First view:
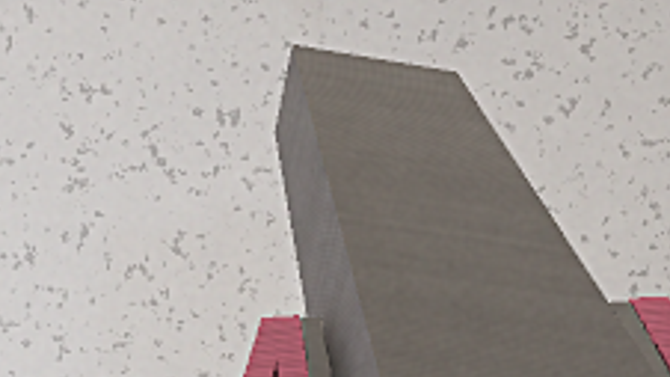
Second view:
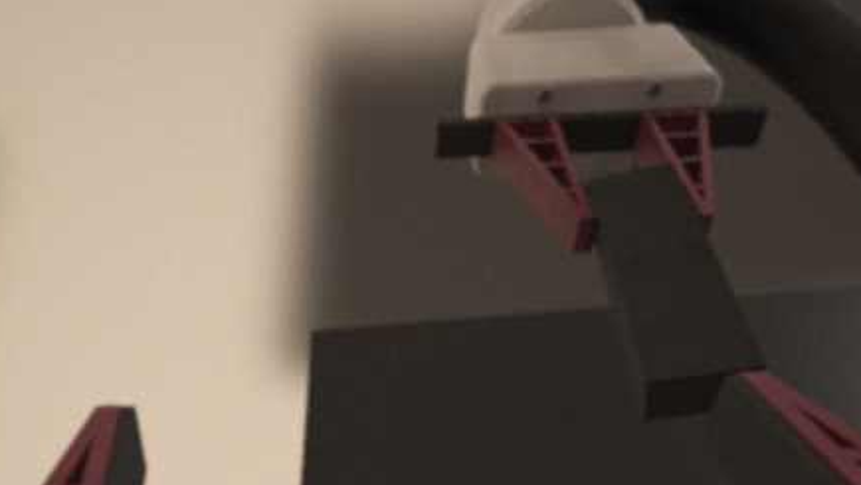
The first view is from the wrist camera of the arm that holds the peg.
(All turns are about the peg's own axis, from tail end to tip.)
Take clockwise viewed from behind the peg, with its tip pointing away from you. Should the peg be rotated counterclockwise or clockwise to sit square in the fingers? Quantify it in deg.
12 deg counterclockwise
